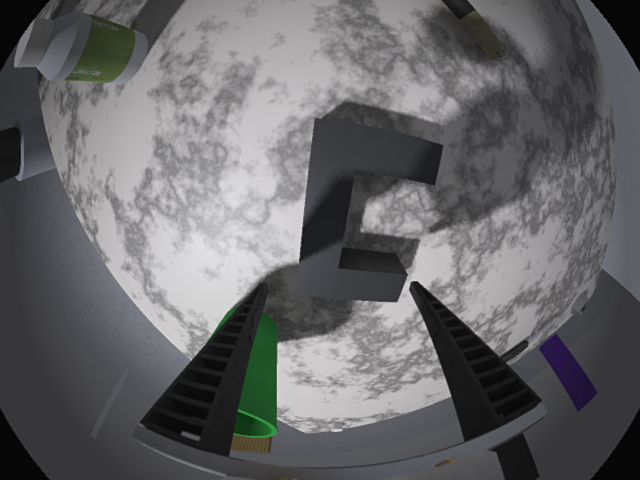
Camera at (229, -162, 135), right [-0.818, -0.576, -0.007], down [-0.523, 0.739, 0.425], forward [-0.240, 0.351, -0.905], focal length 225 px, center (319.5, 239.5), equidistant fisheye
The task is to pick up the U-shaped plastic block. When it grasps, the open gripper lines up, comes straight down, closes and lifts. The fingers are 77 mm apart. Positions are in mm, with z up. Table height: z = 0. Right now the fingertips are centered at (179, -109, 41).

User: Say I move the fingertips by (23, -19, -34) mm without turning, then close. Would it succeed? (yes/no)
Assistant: yes

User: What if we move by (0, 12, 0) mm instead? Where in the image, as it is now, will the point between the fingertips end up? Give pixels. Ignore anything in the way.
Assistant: (327, 301)

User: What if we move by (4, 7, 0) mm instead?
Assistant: (326, 292)

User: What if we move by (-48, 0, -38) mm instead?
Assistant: (387, 285)

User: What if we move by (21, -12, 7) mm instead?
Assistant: (322, 259)
